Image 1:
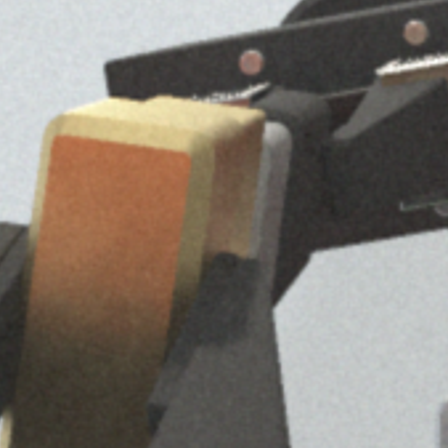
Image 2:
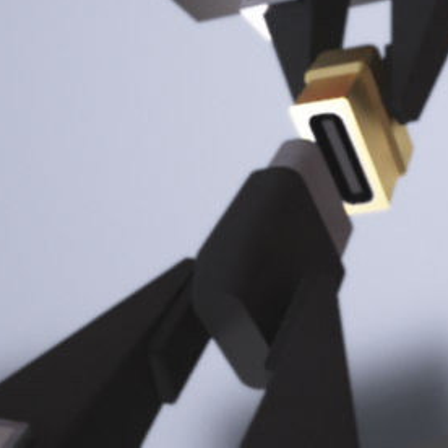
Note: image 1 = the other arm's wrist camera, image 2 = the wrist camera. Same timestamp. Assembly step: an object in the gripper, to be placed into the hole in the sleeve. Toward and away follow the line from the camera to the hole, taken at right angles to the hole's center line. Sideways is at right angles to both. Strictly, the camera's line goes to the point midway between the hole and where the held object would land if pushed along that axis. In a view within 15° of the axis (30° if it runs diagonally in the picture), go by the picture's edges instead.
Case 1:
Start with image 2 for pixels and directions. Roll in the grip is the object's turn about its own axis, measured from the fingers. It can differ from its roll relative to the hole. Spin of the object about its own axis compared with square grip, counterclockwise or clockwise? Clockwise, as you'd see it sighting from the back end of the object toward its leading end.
Counterclockwise
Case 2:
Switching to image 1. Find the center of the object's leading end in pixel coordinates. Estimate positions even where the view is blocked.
(230, 232)
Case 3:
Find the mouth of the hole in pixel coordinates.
(192, 235)
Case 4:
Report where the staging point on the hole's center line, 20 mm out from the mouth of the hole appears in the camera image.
(245, 194)
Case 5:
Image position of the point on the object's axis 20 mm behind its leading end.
(272, 195)
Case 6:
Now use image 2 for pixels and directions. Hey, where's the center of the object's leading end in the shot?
(318, 188)
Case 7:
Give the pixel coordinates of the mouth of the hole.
(341, 160)
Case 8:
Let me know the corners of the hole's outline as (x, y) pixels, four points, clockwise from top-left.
(303, 115), (339, 109), (377, 201), (343, 206)
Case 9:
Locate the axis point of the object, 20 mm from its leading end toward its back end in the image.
(279, 266)
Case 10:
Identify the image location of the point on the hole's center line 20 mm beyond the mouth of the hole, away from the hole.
(310, 224)
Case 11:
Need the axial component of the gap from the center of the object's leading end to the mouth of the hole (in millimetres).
14
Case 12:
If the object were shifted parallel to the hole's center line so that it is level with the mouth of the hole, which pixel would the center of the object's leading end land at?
(338, 148)
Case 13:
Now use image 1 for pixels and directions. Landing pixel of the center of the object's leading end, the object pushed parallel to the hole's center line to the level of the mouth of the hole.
(193, 264)
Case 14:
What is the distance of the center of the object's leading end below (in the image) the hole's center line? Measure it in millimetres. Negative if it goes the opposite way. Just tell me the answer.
3
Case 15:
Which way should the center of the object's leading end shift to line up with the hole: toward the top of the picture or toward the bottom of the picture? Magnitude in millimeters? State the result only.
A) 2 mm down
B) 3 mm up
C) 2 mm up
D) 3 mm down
B
